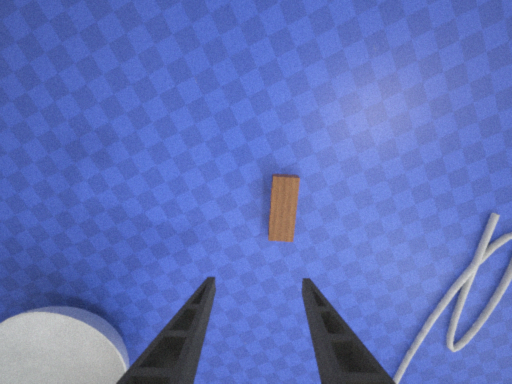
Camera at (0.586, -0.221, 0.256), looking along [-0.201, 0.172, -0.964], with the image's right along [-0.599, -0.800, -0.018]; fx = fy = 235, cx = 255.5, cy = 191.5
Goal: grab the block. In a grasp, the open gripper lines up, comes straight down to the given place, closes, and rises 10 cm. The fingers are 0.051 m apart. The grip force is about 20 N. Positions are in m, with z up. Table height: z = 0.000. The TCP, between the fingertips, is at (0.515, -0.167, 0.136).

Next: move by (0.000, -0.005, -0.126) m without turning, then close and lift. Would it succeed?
No.

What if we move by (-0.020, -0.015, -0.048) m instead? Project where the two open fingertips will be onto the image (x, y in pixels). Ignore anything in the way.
(257, 253) and (321, 254)

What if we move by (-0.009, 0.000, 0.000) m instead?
(224, 294) and (310, 295)

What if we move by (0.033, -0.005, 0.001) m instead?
(185, 239) and (277, 240)

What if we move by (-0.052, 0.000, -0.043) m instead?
(266, 294) and (328, 296)
